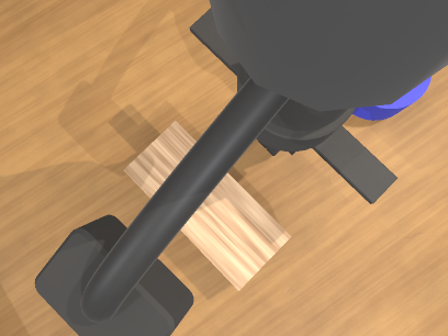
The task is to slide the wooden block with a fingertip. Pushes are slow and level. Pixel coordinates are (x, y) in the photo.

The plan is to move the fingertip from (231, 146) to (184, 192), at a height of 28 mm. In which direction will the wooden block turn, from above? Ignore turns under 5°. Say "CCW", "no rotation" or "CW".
CCW
